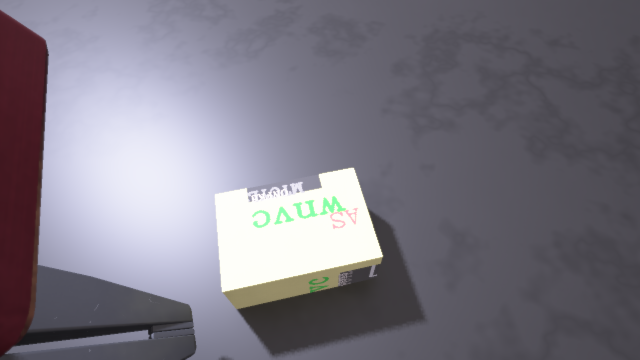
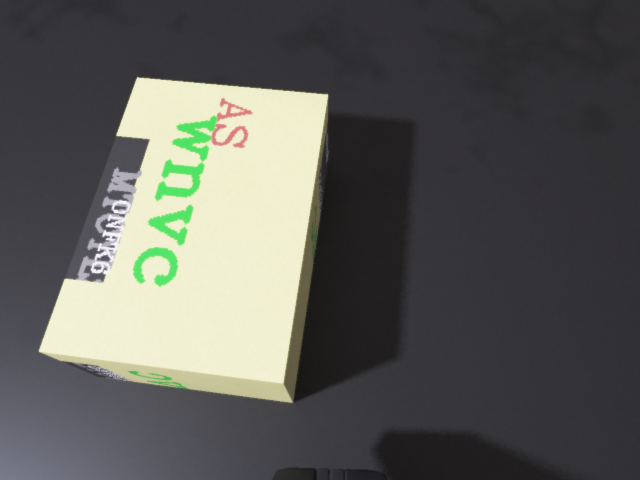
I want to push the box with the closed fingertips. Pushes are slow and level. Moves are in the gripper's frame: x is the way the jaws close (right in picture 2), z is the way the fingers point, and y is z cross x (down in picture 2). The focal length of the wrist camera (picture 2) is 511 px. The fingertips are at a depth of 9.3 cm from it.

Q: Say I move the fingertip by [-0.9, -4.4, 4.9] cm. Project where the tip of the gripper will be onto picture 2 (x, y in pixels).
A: [299, 165]

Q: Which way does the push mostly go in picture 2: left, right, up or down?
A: up

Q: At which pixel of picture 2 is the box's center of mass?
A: [213, 235]

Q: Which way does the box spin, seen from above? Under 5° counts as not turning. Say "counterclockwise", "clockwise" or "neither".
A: counterclockwise
